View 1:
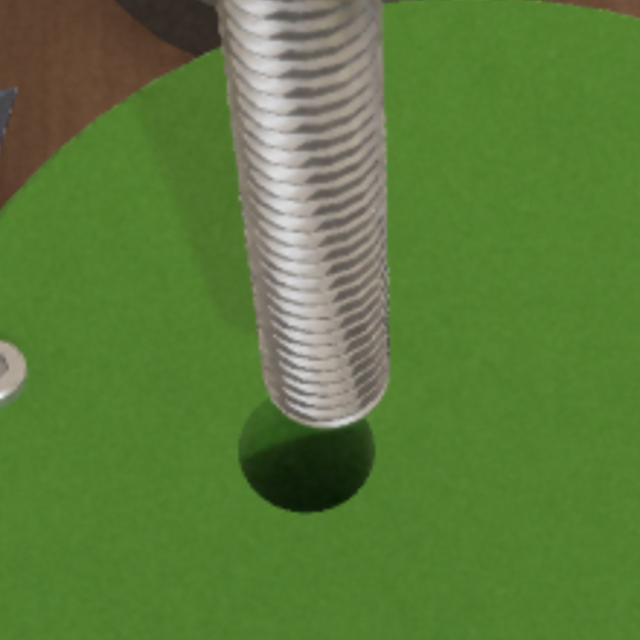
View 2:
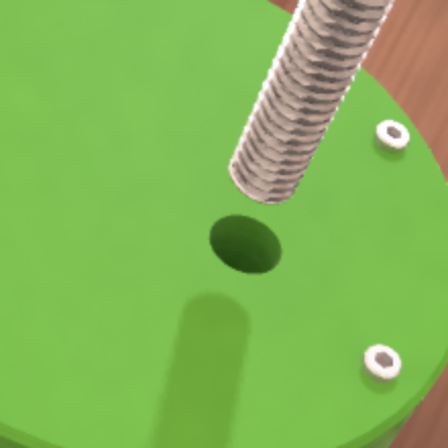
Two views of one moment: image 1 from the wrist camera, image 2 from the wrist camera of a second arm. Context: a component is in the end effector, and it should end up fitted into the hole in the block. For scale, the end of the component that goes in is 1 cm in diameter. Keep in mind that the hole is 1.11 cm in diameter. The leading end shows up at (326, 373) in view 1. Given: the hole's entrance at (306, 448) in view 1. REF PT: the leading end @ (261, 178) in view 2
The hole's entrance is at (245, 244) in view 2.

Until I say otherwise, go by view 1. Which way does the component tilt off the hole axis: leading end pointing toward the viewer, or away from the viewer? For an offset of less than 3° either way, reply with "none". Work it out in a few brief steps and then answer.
Leading end at (326, 373)
30 mm back along its center line: (309, 131)
If it were straight, that would be at (332, 131)
The difference has a component of 0.3 px toward the viewer
At about 12.27 px/mm, that's 0.3 / 12.27 = 0.0 mm
Its back end leans asin(0.0 / 30) = 0° that way
Answer: none
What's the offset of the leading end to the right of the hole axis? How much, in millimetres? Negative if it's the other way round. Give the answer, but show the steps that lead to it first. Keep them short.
Leading end at (326, 373), hole at (306, 448)
Gap along the axis ≈ 11.7 mm
Pushed straight in, it lands at (325, 449)
Its miss has a component of 18.6 px to the right
Scale that way ≈ 12.33 px/mm
Offset = 18.6 / 12.33 = 1.5 mm
Answer: 1.5
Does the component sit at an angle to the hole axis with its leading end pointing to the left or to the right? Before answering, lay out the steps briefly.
Leading end at (326, 373)
30 mm back along its center line: (309, 131)
If it were straight, that would be at (332, 131)
The difference has a component of 22.9 px to the left
At about 15.43 px/mm, that's 22.9 / 15.43 = 1.5 mm
Its back end leans asin(1.5 / 30) = 3° that way, so its leading end points to the right
Answer: right
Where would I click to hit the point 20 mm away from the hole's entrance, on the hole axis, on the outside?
(307, 313)
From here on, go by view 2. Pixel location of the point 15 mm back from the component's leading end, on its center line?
(302, 93)
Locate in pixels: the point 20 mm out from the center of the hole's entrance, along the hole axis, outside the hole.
(290, 138)
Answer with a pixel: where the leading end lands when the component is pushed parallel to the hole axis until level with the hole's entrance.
(237, 238)
